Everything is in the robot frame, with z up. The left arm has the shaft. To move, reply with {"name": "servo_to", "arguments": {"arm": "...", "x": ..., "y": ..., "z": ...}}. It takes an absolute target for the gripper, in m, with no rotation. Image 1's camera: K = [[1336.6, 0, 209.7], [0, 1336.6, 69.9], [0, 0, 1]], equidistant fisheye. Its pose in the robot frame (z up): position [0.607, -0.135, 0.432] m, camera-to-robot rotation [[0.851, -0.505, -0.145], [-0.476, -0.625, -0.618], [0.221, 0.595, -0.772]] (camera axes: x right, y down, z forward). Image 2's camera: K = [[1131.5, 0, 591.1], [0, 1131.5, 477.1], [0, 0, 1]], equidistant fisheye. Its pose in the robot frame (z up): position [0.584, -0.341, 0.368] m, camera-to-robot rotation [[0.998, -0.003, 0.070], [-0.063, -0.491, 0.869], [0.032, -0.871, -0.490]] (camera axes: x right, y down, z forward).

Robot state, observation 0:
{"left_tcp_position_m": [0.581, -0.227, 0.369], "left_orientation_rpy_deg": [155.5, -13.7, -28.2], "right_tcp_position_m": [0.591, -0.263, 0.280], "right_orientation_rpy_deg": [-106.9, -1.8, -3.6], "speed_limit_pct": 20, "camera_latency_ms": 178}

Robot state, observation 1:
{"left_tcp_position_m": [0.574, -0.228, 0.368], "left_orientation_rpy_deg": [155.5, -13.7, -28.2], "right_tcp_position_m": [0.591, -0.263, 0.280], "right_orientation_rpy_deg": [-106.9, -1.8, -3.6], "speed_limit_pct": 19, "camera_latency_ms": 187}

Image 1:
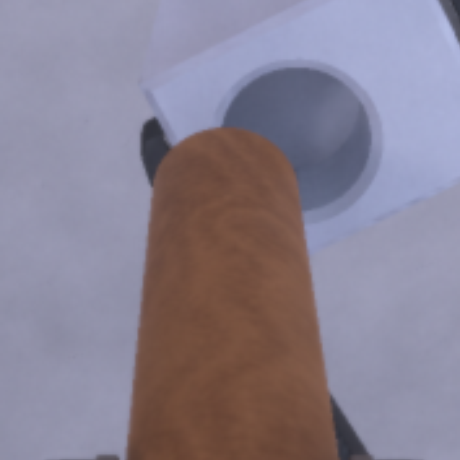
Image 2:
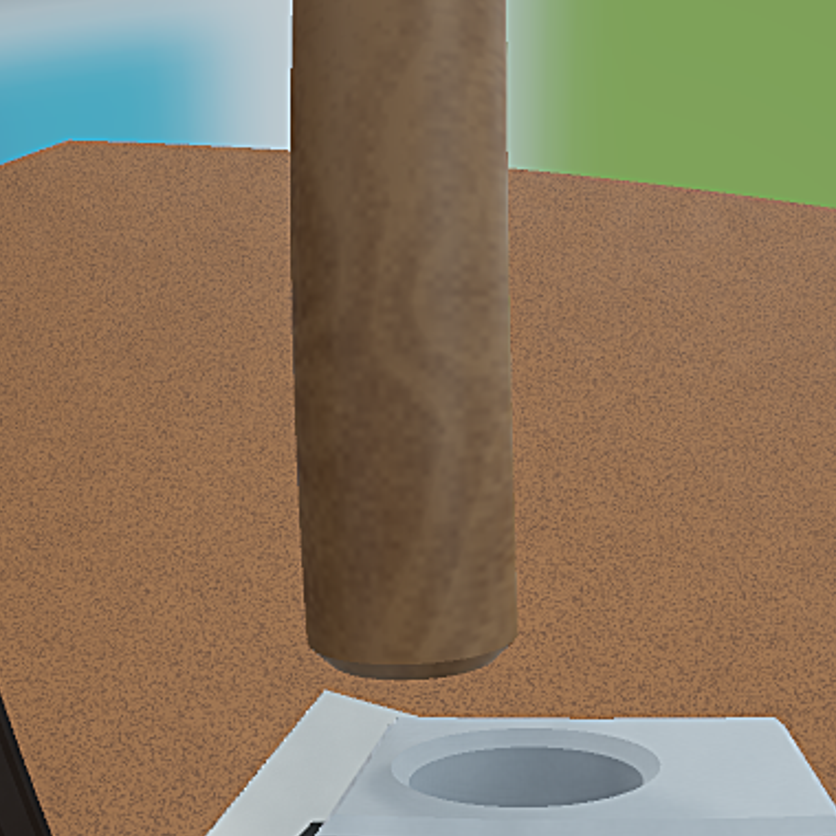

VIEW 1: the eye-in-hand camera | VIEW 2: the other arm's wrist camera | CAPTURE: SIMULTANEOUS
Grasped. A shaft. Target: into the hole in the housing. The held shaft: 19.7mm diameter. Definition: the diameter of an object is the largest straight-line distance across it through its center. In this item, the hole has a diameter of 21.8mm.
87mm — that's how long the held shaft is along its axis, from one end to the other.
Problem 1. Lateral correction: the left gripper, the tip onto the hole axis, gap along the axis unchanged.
{"name": "servo_to", "arguments": {"arm": "left", "x": 0.584, "y": -0.230, "z": 0.369}}

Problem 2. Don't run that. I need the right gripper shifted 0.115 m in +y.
{"name": "servo_to", "arguments": {"arm": "right", "x": 0.591, "y": -0.148, "z": 0.280}}
